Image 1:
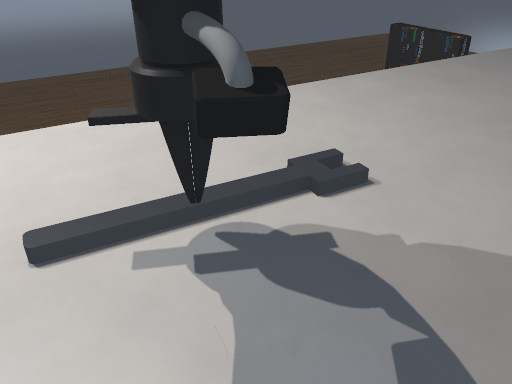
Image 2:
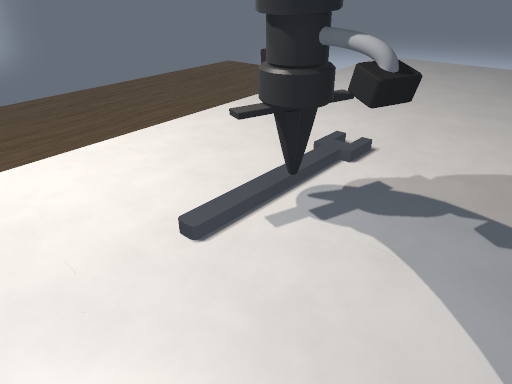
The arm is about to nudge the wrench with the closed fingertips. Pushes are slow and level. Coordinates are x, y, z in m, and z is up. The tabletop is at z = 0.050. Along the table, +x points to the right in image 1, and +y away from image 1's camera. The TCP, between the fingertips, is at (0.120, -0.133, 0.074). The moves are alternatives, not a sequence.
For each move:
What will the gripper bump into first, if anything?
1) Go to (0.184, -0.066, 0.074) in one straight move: Nothing
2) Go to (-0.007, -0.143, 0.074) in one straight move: Nothing
